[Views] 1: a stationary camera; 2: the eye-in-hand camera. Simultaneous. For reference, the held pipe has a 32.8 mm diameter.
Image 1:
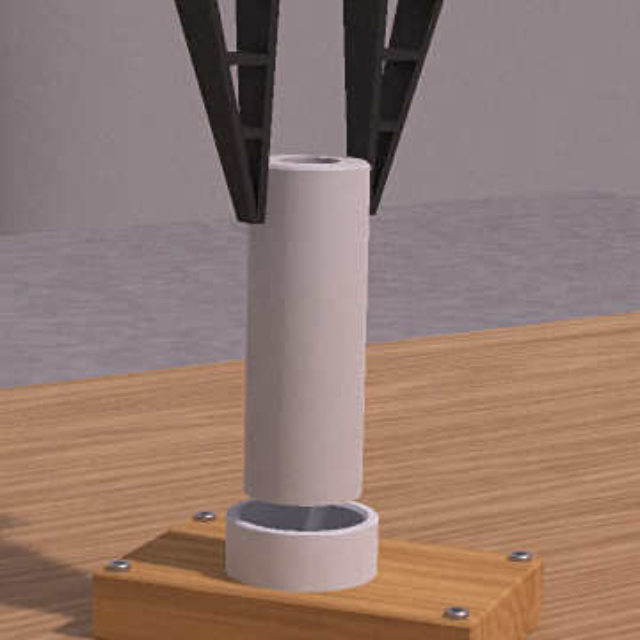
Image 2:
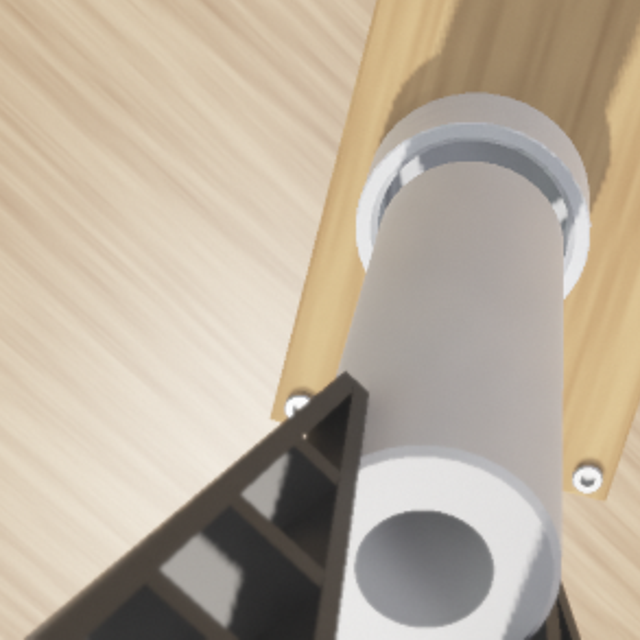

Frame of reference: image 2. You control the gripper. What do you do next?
It's lined up and straight, so push it straight in.
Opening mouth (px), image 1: [302, 513]
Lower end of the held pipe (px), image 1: [302, 491]
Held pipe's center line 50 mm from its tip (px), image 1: [306, 313]
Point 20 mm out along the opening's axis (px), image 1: [303, 443]
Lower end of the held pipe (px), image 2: [470, 247]
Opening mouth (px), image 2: [473, 233]
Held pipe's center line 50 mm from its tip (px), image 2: [450, 391]
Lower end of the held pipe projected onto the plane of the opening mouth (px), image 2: [473, 233]
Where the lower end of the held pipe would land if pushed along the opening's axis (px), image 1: [302, 513]
